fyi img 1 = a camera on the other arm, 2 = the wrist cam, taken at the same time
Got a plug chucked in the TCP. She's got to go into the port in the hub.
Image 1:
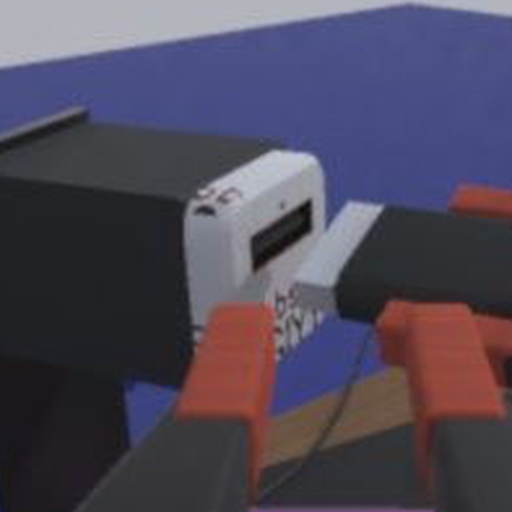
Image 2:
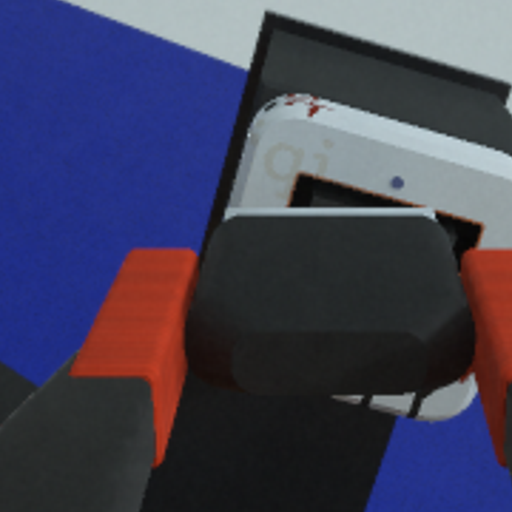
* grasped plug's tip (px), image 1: (323, 253)
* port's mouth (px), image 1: (283, 234)
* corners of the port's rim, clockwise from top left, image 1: (250, 237), (311, 197), (312, 230), (252, 273)
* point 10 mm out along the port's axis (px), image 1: (321, 239)
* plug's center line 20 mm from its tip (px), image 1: (407, 266)
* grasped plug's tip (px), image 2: (329, 232)
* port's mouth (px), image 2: (383, 224)
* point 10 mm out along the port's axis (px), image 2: (387, 243)
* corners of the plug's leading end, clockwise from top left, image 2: (226, 206), (432, 206), (431, 258), (228, 258)
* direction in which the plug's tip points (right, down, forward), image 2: [0.00, -0.35, 0.94]
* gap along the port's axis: 0.0150 m
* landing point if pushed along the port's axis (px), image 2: (328, 205)
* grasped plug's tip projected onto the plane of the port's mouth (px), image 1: (264, 244)
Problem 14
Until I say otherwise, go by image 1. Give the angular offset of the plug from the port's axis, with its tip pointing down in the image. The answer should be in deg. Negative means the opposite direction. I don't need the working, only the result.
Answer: -1
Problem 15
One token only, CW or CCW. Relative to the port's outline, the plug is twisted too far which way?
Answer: CCW
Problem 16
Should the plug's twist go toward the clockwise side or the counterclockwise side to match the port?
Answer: clockwise
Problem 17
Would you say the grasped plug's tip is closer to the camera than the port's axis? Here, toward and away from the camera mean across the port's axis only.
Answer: yes
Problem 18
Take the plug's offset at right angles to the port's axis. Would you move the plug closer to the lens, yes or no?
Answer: No
